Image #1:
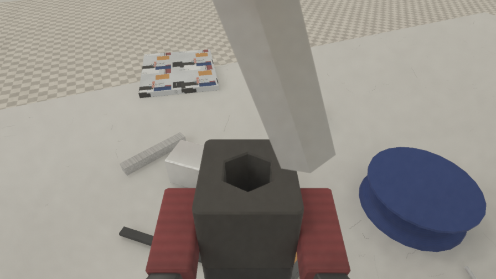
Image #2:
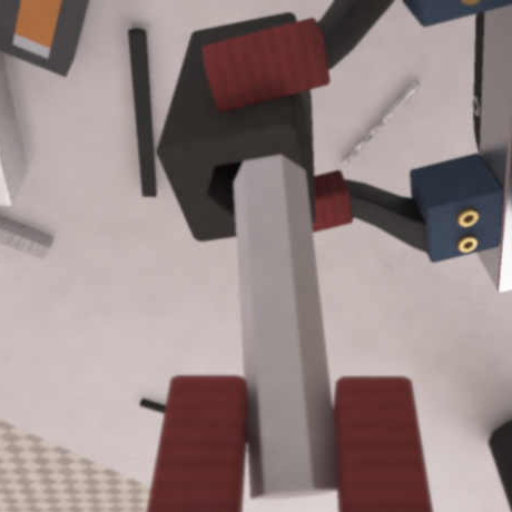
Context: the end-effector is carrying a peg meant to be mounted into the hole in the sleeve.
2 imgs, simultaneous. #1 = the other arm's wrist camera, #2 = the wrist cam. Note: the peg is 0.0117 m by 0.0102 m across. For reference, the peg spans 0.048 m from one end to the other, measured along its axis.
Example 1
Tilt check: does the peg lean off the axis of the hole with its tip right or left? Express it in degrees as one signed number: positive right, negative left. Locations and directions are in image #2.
-7
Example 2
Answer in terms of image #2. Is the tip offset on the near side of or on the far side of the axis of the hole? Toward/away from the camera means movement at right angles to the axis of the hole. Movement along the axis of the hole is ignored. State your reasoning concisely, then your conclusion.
Image #2: tip at (269, 176), hole at (240, 189)
Image #1: tip at (305, 151), hole at (247, 170)
Let g be the gap along the axis, d the offset away from image #2's camera, and s the offset to the right in image #2
s ≈ 4.8 mm
In image #2 it looks -2.6 mm out along the axis: 0.61 g + 0.79 d - 0.03 s = -2.6
In image #1 it looks 11.0 mm across the axis (right is positive): -0.95 d - 0.31 s = 11.0
Solving: g = 13.0 mm, d = -13.1 mm
=> Near side
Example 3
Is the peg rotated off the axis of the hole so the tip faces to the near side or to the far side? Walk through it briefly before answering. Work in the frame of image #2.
Tip at (269, 176)
30 mm back along its center line: (284, 357)
If it were straight, that would be at (261, 321)
The difference has a component of 45.6 px to the far side
At about 4.75 px/mm, that's 45.6 / 4.75 = 9.6 mm
Its back end leans asin(9.6 / 30) = 19° that way, so its tip points to the near side
=> Near side
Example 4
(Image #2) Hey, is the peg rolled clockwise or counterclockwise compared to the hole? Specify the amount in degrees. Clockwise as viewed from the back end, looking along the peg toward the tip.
Clockwise, 1°
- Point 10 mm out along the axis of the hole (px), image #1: (247, 137)
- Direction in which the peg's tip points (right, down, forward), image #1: [0.34, 0.73, 0.59]
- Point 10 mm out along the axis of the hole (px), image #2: (236, 223)
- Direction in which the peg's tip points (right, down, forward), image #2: [-0.09, -0.91, 0.41]
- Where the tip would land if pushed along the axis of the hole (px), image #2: (271, 131)
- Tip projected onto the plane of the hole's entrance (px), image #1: (298, 197)
